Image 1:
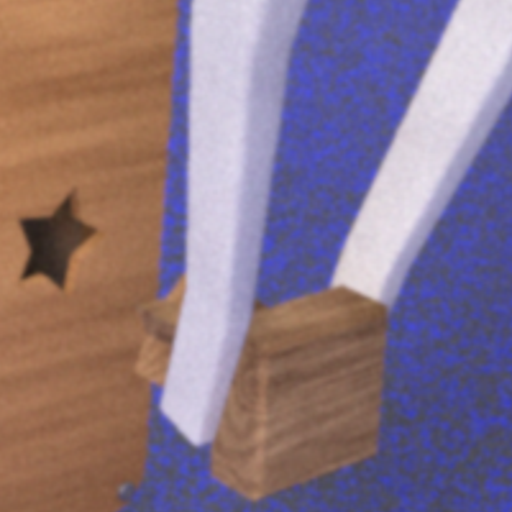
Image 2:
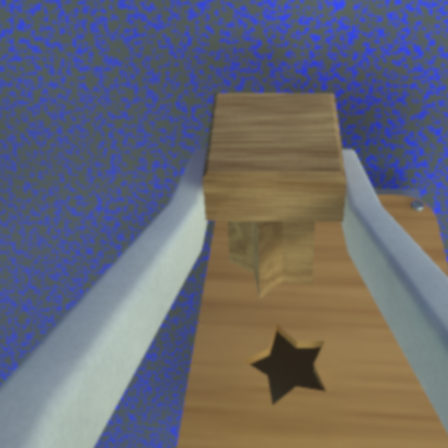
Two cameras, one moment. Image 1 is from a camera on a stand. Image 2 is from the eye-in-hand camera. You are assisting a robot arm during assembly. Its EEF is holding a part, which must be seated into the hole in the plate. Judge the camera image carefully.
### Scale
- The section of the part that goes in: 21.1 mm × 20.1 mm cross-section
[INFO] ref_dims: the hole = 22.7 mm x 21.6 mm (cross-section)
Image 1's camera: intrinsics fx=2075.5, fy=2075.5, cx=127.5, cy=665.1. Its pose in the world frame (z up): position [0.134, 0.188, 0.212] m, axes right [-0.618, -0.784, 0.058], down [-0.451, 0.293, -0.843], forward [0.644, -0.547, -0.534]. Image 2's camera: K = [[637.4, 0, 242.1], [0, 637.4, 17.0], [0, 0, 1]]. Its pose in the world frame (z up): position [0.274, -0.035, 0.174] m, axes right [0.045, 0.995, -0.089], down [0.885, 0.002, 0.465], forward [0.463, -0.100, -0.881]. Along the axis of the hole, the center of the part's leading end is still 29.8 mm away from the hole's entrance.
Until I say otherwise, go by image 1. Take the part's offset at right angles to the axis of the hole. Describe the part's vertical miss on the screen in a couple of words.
Too far down
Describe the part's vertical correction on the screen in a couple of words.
Move it up
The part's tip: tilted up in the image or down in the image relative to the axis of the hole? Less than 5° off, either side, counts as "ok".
ok
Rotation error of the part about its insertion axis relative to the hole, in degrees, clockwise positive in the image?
-3
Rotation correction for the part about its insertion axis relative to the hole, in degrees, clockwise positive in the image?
+3
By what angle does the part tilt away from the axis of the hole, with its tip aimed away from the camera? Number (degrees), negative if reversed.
2
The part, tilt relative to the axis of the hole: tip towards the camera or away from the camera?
away
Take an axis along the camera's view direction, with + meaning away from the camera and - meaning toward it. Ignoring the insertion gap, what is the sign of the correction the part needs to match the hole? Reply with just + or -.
-
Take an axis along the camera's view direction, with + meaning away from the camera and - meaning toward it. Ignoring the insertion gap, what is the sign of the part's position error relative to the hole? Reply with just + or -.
+
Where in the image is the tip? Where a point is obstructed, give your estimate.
(169, 323)
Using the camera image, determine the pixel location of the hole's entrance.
(58, 245)
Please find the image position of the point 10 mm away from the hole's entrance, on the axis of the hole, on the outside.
(90, 262)
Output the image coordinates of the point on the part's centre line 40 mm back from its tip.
(314, 400)
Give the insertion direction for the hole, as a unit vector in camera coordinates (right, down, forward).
[-0.62, -0.45, 0.64]
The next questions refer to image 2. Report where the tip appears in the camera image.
(274, 264)
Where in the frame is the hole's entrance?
(288, 363)
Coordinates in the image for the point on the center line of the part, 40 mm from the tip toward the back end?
(273, 138)
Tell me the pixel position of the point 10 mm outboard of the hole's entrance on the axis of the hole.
(288, 338)
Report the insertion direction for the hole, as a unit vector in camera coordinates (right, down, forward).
[0.04, 0.89, 0.46]
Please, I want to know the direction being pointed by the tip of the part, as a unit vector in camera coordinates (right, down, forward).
[0.03, 0.87, 0.49]
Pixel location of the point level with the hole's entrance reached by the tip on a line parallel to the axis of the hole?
(276, 342)
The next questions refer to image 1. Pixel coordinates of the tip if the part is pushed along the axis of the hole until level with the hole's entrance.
(71, 269)
